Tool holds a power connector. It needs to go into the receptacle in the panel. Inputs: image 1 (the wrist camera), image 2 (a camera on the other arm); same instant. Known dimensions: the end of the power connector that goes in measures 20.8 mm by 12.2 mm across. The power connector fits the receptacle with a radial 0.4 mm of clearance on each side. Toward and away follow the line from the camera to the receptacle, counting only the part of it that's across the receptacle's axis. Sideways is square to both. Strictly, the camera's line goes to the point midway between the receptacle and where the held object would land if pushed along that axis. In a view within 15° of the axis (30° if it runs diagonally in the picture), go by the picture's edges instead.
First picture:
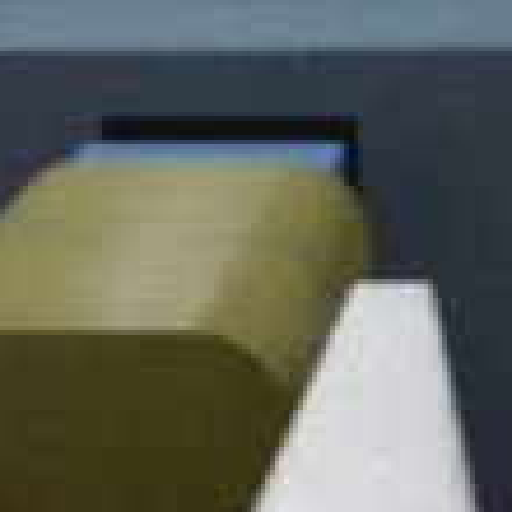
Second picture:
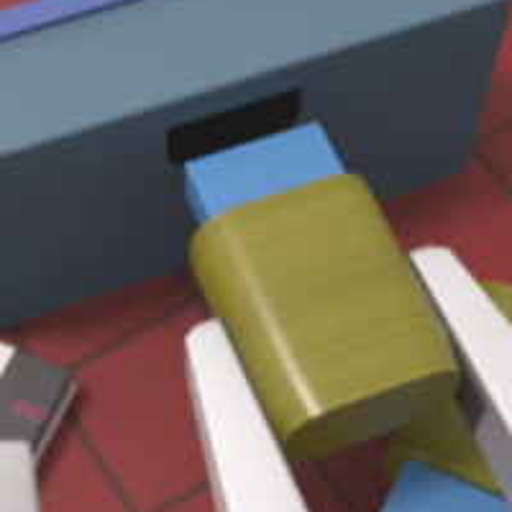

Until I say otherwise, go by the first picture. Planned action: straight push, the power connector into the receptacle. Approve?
Yes. It's lined up and straight, so push it straight in.
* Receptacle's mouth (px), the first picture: (233, 189)
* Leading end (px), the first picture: (219, 214)
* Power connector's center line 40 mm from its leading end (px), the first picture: (97, 420)
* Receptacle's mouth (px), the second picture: (233, 133)
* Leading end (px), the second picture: (249, 165)
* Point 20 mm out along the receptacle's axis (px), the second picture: (285, 238)
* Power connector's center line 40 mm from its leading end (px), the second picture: (360, 392)
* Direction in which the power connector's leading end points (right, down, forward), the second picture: [-0.36, -0.82, 0.44]
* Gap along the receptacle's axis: 6.3 mm
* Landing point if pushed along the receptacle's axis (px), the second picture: (234, 133)
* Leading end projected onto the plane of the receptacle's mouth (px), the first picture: (233, 190)
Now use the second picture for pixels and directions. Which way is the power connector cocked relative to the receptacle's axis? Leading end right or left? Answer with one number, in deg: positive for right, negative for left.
0.2
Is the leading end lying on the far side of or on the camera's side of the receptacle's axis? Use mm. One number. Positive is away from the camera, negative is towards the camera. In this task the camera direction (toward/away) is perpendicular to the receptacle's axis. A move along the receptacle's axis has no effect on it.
0.0
